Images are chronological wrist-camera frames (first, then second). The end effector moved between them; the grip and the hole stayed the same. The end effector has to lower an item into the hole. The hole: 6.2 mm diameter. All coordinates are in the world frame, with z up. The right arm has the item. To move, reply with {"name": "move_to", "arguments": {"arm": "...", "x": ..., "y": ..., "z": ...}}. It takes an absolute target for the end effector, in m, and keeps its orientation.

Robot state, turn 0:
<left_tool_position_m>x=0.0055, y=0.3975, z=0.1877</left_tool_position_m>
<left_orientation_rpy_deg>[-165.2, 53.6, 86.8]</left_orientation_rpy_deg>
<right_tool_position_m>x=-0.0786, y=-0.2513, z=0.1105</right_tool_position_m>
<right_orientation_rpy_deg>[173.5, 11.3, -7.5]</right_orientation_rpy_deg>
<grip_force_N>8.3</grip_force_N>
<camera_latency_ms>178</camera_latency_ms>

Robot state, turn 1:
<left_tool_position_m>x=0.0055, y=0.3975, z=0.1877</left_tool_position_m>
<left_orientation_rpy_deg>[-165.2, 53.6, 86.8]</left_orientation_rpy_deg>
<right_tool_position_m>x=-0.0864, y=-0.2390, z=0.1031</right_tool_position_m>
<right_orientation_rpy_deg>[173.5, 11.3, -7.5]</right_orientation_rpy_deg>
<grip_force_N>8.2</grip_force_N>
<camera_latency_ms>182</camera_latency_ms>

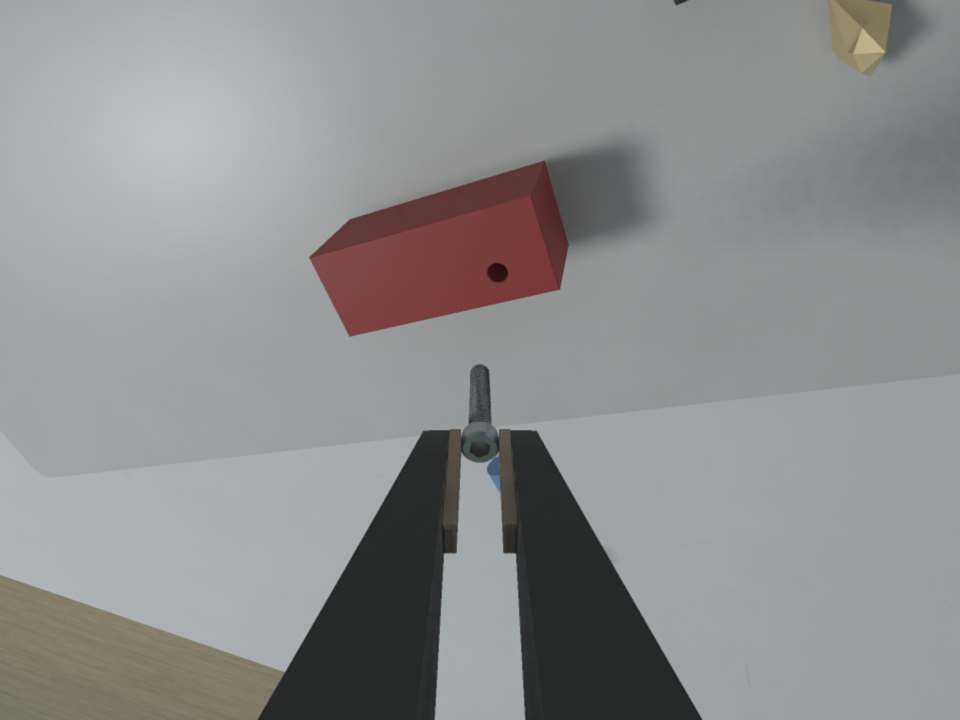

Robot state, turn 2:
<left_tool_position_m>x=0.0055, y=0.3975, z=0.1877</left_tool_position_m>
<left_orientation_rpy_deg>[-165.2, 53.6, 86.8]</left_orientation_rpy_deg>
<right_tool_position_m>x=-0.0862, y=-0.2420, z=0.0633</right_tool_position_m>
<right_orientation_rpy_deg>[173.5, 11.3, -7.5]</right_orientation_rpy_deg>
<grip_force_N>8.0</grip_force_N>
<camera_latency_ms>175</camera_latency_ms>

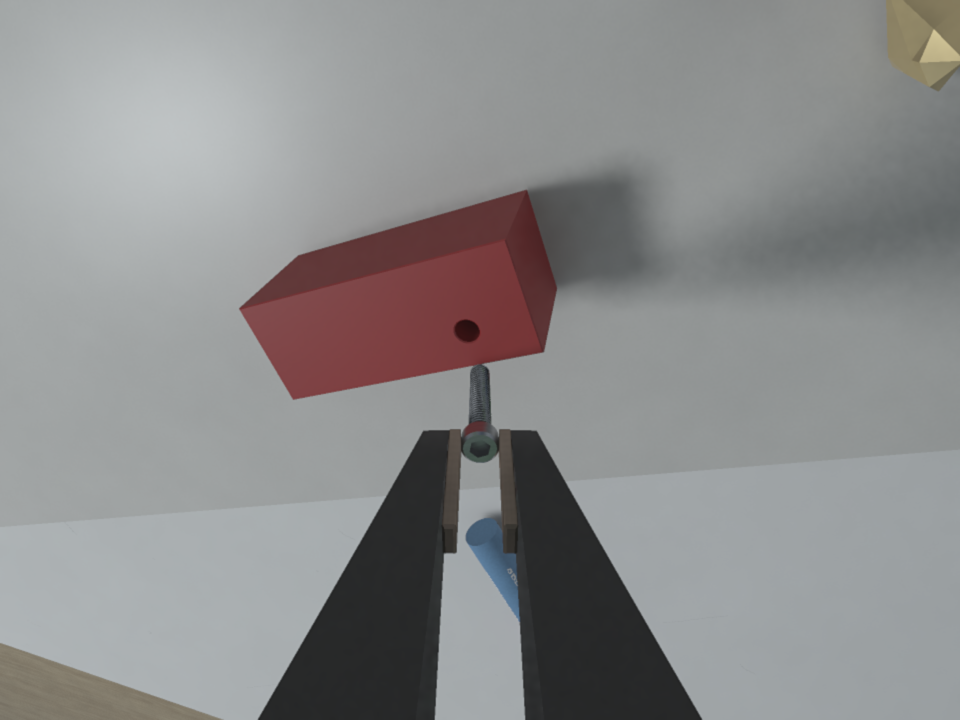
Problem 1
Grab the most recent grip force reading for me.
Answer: 8.0 N
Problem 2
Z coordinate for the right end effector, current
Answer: 0.0633
